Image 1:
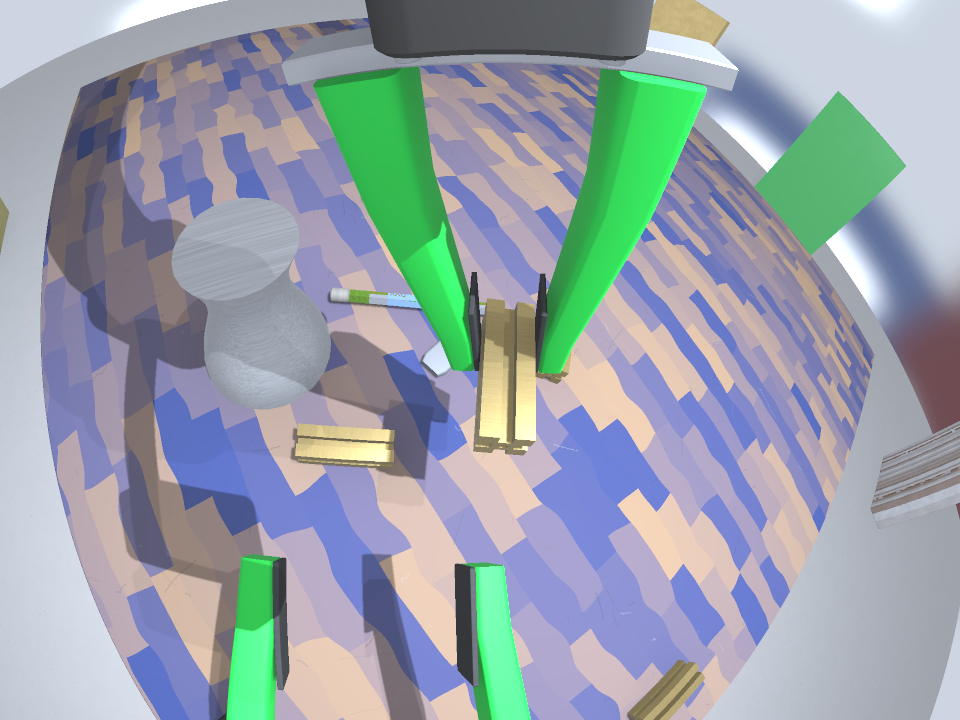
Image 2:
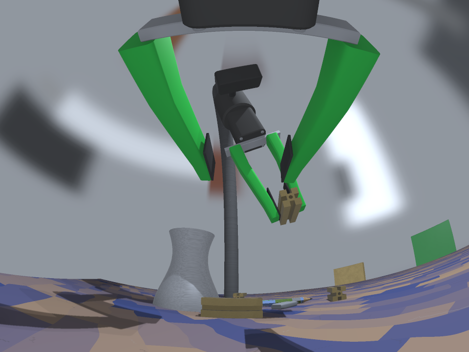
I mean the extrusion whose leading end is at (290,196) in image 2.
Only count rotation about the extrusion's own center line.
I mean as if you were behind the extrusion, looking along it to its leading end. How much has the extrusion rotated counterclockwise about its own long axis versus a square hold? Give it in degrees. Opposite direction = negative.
10
